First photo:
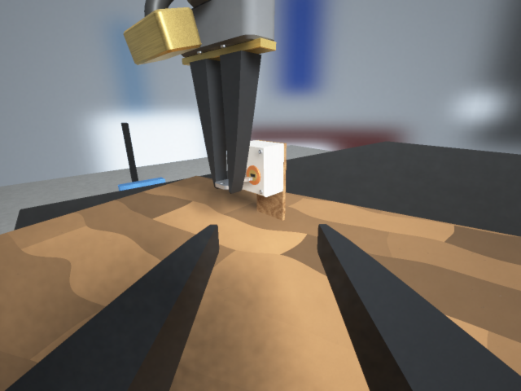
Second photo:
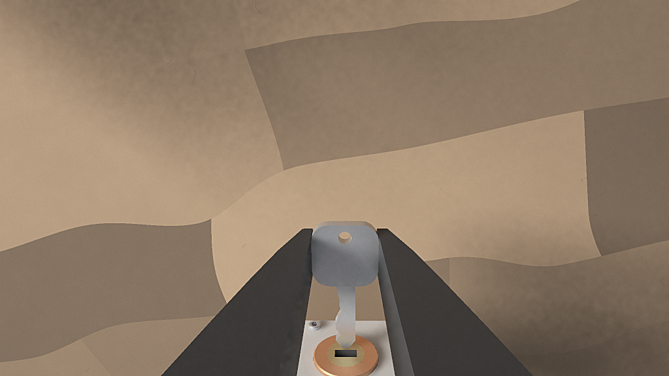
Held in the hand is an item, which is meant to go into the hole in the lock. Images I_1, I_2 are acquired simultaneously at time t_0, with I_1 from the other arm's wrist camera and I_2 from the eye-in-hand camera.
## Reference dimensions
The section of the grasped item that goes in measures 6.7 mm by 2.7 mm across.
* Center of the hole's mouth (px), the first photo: (252, 175)
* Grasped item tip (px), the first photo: (252, 178)
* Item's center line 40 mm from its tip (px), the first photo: (222, 185)
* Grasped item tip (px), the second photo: (345, 345)
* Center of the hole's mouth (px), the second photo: (345, 353)
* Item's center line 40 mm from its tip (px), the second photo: (344, 236)
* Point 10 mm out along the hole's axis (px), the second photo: (345, 327)
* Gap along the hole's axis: 1 mm
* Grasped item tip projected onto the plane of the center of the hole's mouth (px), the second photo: (345, 347)
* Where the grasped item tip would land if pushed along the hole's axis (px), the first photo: (252, 177)
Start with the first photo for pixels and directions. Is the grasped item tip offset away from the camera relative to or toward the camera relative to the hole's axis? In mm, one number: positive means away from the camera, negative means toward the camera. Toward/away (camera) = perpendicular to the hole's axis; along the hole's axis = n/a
+1
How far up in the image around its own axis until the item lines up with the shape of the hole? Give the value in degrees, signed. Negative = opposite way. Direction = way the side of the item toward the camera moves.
0
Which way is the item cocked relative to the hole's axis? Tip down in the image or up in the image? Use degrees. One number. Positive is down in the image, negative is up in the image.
+1
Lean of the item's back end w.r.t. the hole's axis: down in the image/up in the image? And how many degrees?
Up, 1°
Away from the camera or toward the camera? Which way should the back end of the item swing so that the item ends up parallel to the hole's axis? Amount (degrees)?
0°
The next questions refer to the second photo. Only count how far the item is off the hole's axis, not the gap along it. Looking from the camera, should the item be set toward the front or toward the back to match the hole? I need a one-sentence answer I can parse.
It should be set toward the front.
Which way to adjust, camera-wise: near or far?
Near.
